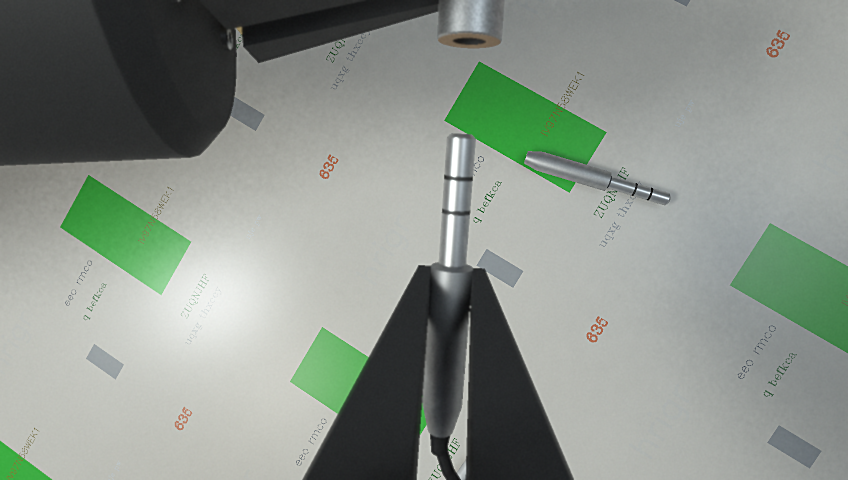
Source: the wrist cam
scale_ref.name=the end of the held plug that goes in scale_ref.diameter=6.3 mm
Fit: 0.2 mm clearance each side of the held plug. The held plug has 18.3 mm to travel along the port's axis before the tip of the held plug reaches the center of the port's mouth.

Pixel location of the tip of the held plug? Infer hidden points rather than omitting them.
(461, 133)
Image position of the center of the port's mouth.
(469, 41)
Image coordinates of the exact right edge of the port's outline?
(486, 41)
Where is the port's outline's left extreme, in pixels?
(452, 40)
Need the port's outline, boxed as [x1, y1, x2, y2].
[452, 37, 486, 45]
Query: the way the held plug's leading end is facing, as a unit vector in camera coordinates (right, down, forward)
[0.06, -0.98, -0.20]
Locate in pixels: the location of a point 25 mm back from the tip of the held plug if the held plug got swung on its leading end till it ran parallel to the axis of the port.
(455, 247)
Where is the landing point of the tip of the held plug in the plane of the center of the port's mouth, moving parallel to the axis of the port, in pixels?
(466, 45)
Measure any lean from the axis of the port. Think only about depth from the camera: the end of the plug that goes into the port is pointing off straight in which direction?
Toward the camera
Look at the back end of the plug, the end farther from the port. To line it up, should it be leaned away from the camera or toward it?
Toward it
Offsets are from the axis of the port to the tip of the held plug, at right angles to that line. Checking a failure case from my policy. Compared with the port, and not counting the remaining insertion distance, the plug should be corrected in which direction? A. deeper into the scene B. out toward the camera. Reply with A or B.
B
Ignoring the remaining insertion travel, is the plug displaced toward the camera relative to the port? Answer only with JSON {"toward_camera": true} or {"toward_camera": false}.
{"toward_camera": false}
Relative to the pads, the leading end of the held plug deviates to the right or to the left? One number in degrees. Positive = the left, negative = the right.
-1.2
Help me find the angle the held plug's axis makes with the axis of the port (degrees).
3.3
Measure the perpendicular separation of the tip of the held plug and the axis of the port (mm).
4.3
